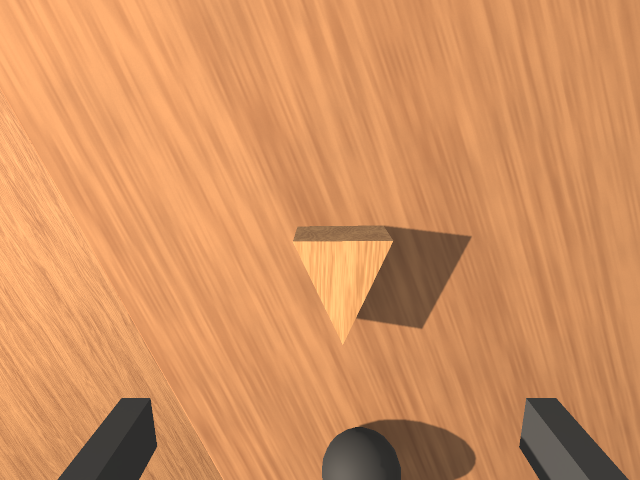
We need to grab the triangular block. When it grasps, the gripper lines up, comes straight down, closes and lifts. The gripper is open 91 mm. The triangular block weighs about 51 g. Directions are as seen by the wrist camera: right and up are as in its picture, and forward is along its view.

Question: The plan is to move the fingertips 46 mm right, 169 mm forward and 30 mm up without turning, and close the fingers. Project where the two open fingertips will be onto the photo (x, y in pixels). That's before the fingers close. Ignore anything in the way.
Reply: [326, 262] and [459, 261]

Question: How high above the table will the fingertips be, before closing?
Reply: 10 mm

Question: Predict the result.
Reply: A finger hits the triangular block on the way in.

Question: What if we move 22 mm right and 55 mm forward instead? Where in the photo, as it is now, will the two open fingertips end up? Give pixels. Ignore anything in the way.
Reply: [272, 354] and [504, 354]

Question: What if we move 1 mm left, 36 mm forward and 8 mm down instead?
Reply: [197, 395] and [463, 395]
